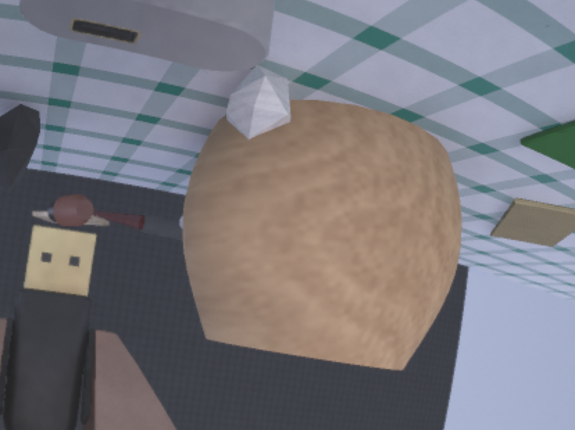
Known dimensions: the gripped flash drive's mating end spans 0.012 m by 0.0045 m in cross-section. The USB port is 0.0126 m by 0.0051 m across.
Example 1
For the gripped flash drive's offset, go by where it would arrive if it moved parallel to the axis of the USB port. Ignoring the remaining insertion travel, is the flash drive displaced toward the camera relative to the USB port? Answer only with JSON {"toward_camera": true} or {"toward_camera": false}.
{"toward_camera": false}
